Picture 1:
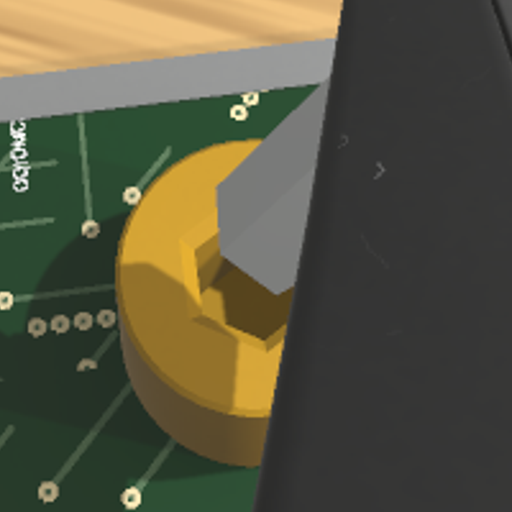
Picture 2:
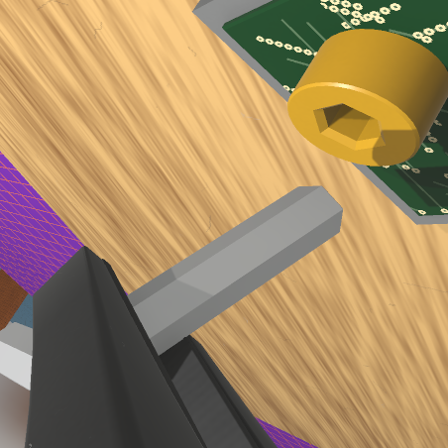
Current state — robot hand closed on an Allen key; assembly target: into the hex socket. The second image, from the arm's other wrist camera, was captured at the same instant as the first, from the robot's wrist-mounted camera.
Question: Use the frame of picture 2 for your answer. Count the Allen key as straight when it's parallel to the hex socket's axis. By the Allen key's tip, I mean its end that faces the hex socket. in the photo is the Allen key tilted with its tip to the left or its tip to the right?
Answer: right
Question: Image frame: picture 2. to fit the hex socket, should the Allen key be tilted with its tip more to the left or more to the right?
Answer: left
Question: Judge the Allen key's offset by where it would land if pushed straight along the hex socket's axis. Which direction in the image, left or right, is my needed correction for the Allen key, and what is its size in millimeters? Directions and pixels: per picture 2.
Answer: Left, 2.4 mm
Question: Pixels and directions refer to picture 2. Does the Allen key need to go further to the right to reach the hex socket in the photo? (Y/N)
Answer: N
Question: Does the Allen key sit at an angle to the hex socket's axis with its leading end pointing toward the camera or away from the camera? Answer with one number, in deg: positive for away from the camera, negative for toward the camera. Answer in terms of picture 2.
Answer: 16
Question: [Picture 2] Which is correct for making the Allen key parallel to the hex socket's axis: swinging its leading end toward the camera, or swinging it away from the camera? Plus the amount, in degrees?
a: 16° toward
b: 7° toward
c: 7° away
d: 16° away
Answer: a
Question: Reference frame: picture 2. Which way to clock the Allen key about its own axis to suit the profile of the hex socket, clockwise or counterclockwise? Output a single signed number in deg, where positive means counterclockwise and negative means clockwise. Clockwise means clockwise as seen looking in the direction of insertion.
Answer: 4
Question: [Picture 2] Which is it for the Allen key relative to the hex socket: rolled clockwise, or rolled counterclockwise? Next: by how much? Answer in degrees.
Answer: 4° clockwise
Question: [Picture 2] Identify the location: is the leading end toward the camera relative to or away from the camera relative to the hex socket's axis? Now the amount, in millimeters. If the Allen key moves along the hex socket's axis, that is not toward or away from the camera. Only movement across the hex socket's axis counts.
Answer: 3.3 mm toward
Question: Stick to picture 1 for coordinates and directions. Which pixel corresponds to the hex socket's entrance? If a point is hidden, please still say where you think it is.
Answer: [254, 269]
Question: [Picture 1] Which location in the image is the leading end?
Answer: [267, 231]
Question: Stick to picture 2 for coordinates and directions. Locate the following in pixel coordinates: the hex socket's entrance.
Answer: [348, 127]
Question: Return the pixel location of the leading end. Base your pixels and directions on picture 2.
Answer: [321, 207]
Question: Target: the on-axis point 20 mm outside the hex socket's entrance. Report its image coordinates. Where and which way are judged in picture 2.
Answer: [291, 225]
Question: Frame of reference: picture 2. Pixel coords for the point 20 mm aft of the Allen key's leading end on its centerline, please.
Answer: [225, 270]
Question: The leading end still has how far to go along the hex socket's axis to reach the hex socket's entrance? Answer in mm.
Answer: 16.7 mm
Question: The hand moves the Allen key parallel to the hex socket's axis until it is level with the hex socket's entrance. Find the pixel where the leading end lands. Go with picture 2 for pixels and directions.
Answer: [369, 123]
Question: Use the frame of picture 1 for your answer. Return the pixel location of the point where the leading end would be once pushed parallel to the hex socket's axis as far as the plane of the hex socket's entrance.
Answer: [261, 324]
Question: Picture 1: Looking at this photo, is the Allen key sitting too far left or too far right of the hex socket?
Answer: It's sitting too far right.
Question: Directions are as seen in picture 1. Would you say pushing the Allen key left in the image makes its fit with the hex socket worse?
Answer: No
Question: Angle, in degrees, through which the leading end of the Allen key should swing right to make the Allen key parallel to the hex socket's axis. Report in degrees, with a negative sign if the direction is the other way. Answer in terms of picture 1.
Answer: 25
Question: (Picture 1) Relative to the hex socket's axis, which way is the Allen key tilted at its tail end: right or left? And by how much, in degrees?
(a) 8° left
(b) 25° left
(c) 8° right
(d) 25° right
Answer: d
